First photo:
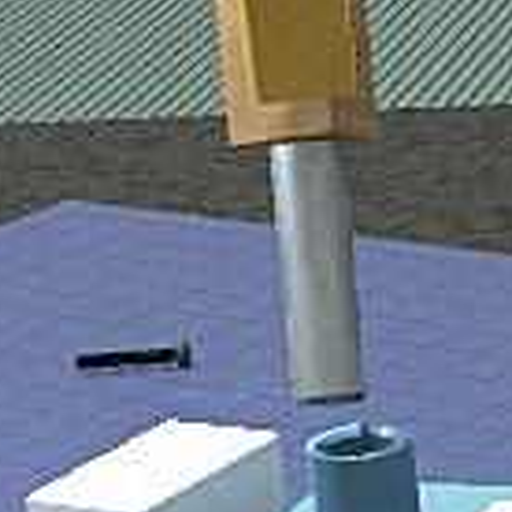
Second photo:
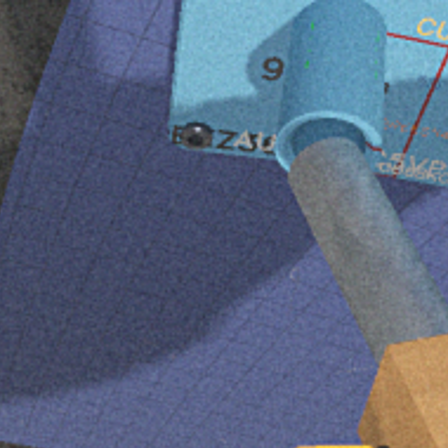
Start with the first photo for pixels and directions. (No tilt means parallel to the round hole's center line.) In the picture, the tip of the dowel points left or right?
left
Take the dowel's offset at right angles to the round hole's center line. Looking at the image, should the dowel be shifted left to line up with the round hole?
No
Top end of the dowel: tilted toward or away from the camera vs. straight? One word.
away
